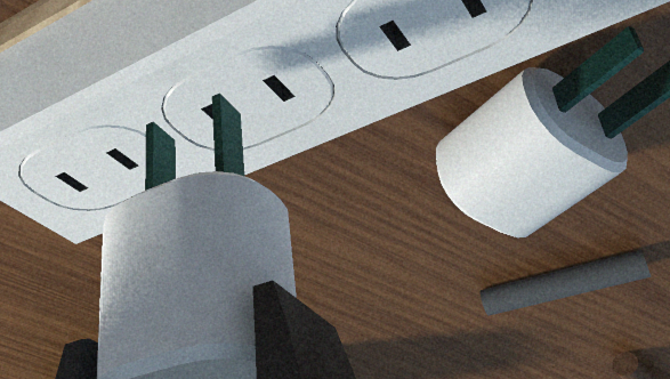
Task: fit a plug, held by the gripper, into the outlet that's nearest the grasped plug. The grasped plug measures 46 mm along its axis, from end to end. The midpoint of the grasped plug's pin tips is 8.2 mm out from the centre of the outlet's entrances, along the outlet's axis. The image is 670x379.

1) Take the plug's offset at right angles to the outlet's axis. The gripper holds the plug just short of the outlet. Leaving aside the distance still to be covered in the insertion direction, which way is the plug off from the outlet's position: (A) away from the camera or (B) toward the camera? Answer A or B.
B
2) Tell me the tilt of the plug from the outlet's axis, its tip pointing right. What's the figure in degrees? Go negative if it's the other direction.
1
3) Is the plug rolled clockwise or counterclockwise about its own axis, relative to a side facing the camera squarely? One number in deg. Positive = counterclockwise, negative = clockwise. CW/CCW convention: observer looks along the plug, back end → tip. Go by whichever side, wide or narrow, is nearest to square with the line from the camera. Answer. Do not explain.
32
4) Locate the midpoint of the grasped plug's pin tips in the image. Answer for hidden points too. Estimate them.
(192, 117)
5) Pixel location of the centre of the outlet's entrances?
(247, 102)
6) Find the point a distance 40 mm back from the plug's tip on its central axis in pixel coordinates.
(199, 351)
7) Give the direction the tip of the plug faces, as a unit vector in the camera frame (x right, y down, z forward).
[-0.04, -0.83, 0.56]
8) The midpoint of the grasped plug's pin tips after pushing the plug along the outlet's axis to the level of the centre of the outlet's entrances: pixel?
(191, 78)
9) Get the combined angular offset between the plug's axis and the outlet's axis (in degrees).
1°
